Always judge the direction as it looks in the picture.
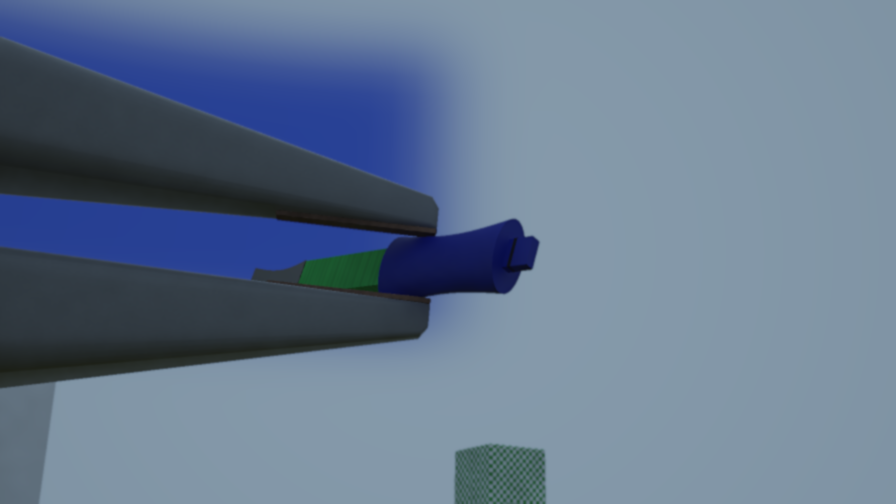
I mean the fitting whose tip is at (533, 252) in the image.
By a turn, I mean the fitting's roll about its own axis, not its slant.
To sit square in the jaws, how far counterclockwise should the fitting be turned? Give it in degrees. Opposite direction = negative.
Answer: 15
